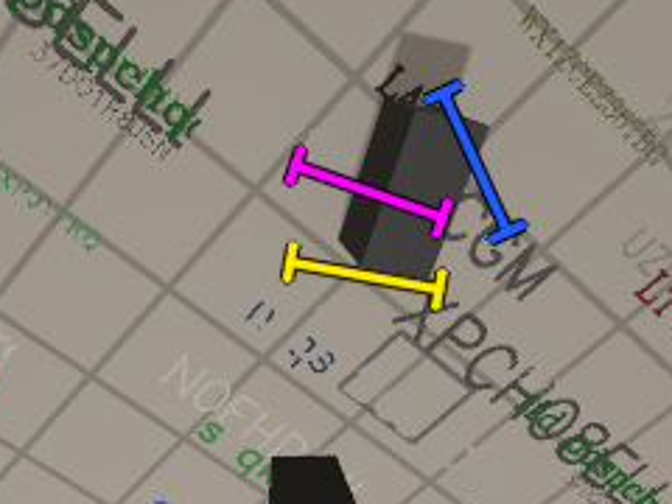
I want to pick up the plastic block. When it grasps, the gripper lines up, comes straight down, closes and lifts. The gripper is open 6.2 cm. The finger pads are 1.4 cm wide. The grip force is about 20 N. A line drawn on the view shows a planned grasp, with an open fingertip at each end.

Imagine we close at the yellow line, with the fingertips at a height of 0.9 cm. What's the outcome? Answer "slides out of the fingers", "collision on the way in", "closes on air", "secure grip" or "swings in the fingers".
closes on air
